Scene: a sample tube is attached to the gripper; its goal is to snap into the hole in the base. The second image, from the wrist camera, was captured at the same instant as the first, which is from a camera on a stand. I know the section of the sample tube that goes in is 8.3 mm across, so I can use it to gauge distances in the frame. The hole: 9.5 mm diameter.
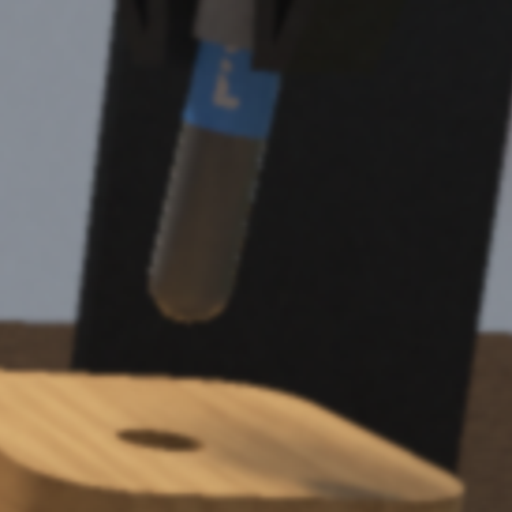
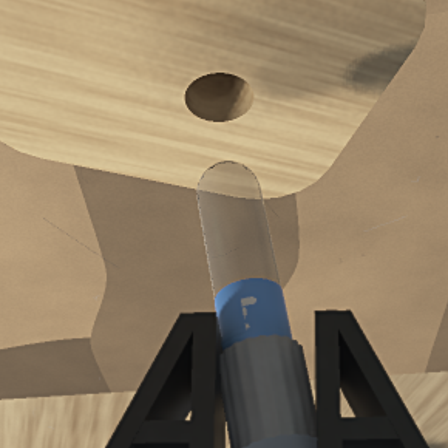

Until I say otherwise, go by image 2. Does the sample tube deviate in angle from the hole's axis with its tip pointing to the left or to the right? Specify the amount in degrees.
5° left
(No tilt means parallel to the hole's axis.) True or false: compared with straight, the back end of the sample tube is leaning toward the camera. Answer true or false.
true
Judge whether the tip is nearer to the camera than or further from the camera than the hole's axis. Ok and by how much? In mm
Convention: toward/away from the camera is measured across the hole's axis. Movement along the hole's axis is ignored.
1.0 mm nearer
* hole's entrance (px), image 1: [160, 440]
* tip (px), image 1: [182, 318]
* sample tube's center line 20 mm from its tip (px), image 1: [225, 127]
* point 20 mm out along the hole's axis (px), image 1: [185, 249]
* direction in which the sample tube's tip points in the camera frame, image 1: [-0.18, 0.96, 0.23]
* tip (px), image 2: [224, 169]
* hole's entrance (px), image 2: [219, 98]
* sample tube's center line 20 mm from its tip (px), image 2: [248, 297]
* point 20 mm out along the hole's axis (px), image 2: [228, 220]
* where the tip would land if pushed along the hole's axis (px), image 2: [219, 93]
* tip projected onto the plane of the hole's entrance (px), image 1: [166, 439]
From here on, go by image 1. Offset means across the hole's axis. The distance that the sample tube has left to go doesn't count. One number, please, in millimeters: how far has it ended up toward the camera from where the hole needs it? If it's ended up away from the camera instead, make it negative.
-0.7 mm
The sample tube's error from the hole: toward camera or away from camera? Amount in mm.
Away from camera, 0.7 mm.
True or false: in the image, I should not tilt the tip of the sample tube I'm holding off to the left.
True
